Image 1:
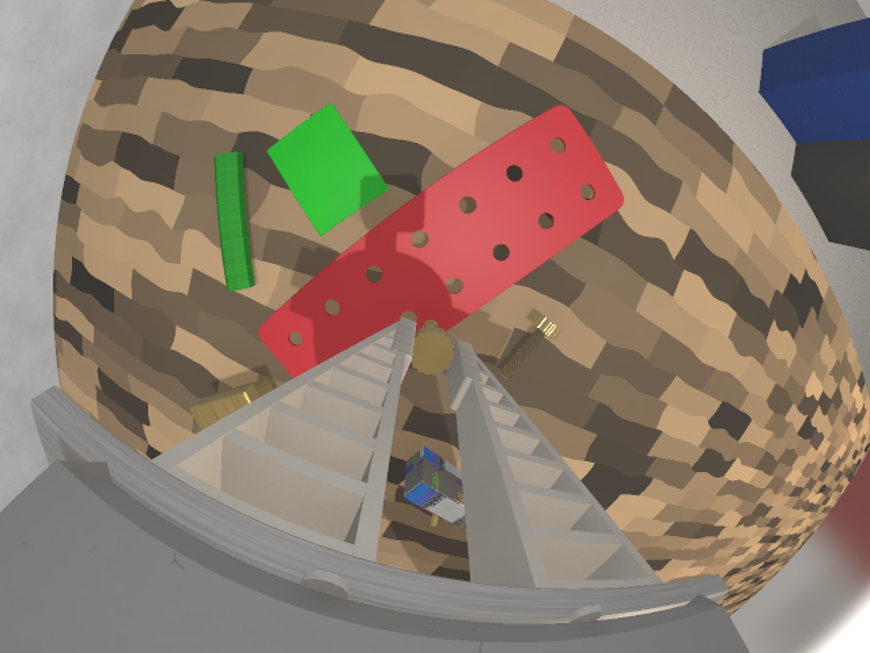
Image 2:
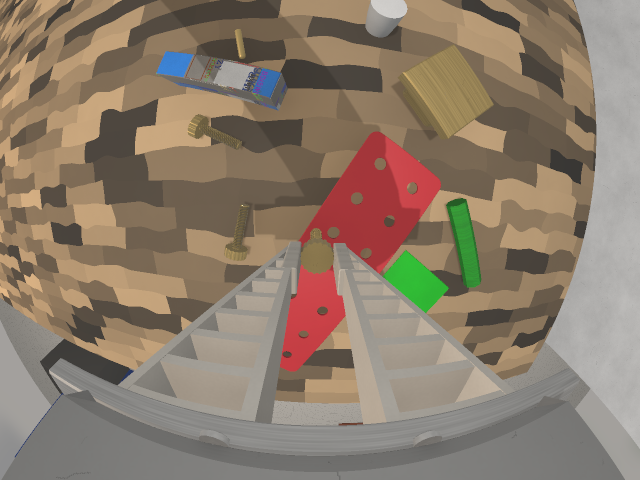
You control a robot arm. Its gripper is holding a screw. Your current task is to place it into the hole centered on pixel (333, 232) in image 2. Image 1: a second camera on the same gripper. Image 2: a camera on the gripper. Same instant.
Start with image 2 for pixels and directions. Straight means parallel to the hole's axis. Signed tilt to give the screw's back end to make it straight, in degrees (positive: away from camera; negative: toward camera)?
-3°
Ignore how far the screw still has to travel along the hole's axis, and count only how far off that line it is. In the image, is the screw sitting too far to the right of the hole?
No
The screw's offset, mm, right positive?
-12.5 mm
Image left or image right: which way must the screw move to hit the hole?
Image right
